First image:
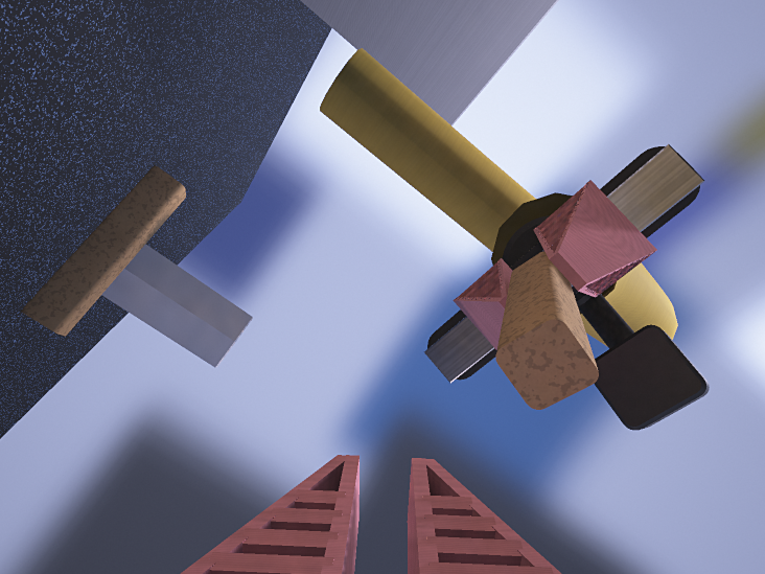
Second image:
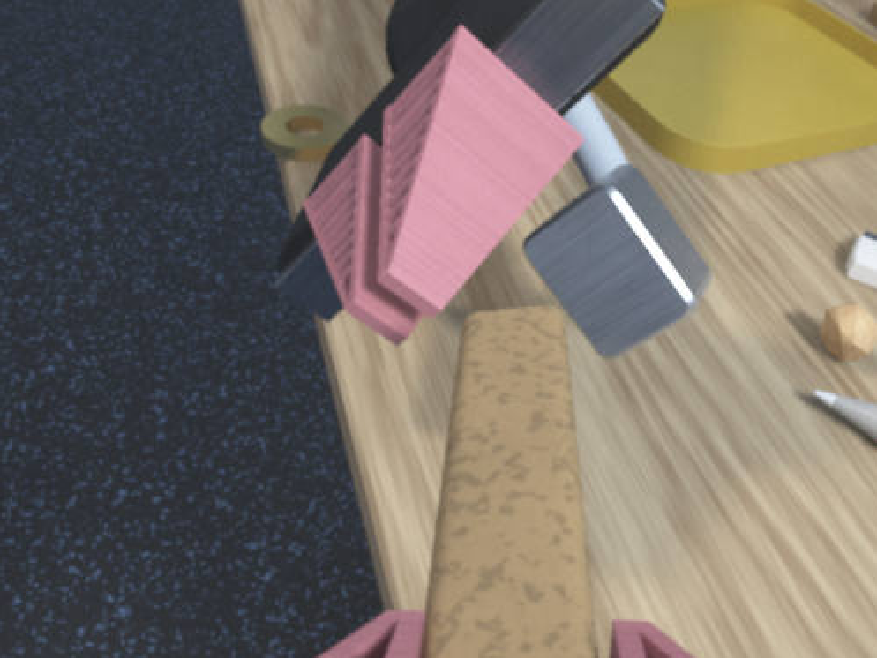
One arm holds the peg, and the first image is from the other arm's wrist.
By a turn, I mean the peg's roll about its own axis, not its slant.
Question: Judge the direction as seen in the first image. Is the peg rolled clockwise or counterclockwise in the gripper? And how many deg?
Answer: Clockwise, 8°
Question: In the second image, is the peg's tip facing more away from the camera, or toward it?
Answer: Away
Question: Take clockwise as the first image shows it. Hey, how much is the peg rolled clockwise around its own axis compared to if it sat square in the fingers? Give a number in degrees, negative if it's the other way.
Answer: +8
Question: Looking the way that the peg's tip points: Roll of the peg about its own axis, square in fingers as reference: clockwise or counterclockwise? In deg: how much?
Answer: Counterclockwise, 8°
